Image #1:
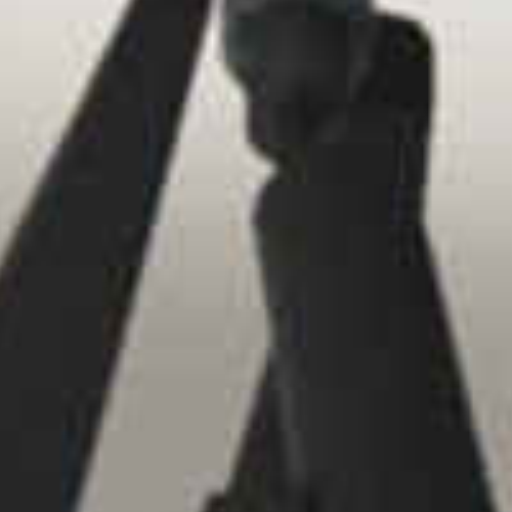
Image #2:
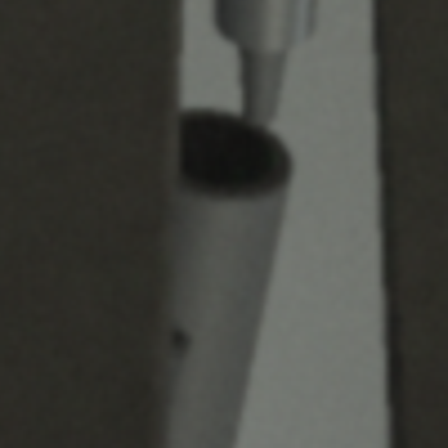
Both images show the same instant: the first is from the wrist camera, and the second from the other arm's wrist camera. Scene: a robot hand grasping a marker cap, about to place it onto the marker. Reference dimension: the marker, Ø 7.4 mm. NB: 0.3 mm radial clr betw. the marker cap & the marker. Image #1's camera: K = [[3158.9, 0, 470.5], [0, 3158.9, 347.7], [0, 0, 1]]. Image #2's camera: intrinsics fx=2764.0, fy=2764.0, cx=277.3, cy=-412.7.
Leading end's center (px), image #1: x=336, y=212
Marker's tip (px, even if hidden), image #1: x=292, y=181
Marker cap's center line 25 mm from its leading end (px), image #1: x=386, y=461
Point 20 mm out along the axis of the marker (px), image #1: x=288, y=354
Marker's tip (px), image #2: x=259, y=116
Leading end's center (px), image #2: x=216, y=150
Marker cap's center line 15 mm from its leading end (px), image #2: x=181, y=330
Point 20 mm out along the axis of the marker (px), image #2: x=246, y=354
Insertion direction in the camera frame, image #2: [0.05, -0.91, -0.41]
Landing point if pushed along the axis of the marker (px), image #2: x=218, y=111
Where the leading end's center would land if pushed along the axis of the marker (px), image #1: x=336, y=187
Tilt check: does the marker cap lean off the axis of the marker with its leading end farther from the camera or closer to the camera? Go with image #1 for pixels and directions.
Closer
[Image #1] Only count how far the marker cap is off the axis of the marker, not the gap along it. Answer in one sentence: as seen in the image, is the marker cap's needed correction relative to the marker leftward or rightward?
Its needed correction is leftward.
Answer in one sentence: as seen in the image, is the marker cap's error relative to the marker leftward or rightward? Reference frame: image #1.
Its error is rightward.
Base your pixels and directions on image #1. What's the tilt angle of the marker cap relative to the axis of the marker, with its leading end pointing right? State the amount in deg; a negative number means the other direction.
-7
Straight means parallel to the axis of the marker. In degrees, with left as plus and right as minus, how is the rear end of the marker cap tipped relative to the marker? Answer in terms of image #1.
-7°
